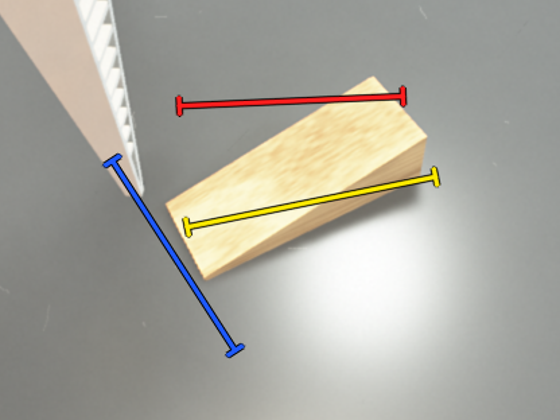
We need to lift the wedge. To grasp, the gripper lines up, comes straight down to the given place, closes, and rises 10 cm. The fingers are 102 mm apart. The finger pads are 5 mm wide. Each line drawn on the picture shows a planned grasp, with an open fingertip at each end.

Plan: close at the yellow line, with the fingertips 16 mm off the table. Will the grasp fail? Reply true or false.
true
